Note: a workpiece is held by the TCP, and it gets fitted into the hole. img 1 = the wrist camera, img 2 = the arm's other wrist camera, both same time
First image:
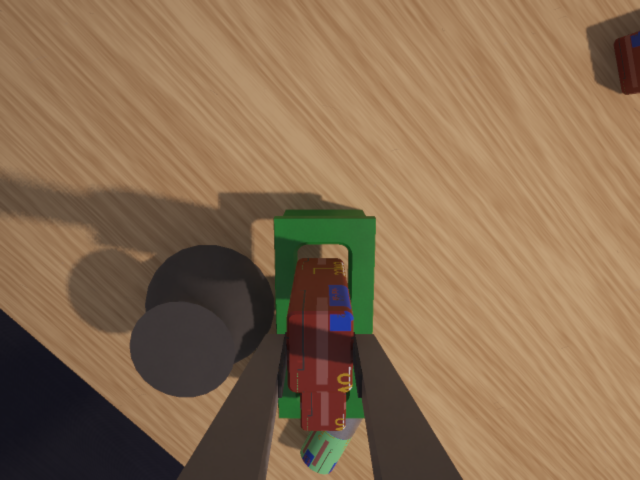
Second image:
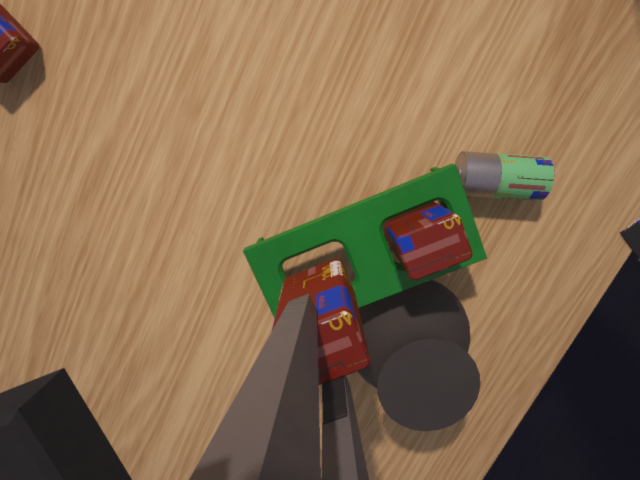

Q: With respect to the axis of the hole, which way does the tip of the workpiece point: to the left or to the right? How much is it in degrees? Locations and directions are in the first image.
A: 0°
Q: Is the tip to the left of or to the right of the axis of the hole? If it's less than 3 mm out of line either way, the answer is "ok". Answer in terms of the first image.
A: ok
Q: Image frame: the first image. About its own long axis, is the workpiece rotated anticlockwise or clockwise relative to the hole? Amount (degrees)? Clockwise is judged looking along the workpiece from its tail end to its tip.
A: 0°
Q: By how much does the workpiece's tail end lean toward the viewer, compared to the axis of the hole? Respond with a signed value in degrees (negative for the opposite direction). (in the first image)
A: 0
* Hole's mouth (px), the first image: (322, 277)
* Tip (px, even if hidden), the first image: (320, 287)
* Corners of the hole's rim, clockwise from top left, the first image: (296, 245), (349, 245), (348, 308), (297, 308)
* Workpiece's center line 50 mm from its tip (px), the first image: (320, 329)
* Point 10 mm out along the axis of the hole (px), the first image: (323, 283)
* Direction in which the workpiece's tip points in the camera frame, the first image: [0.00, -0.23, 0.97]
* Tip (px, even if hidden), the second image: (319, 288)
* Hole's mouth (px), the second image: (319, 275)
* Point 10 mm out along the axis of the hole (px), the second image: (318, 280)
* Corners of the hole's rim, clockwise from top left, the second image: (278, 264), (340, 239), (359, 285), (298, 309)
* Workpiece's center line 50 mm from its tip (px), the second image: (319, 329)
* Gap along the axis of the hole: 17 mm
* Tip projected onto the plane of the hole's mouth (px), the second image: (319, 277)
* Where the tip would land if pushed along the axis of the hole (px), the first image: (320, 277)
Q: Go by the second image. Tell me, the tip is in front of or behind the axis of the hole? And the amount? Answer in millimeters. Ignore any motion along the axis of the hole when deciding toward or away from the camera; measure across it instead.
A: Behind, 2 mm
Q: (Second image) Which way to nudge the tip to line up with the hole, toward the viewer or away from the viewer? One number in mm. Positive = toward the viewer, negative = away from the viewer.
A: 2
